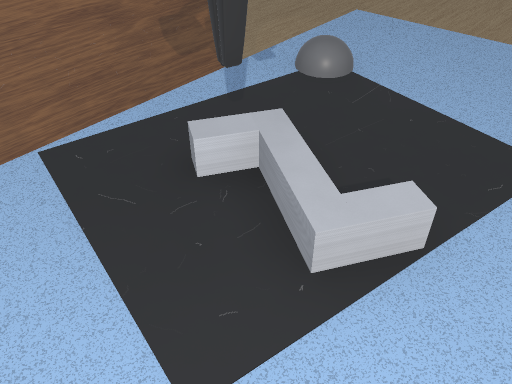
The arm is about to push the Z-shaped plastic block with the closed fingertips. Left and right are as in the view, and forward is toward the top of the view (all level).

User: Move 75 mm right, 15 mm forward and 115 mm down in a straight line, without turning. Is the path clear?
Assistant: No
